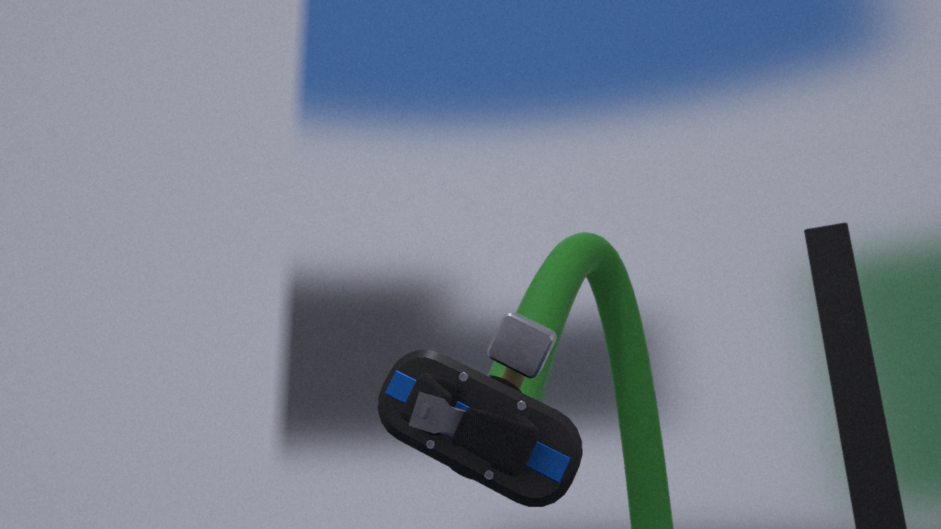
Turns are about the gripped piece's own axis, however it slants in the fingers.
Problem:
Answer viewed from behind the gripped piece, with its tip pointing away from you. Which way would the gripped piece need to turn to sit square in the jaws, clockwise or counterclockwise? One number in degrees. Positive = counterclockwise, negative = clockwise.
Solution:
10

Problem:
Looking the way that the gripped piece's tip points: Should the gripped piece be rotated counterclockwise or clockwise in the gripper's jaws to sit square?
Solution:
Counterclockwise
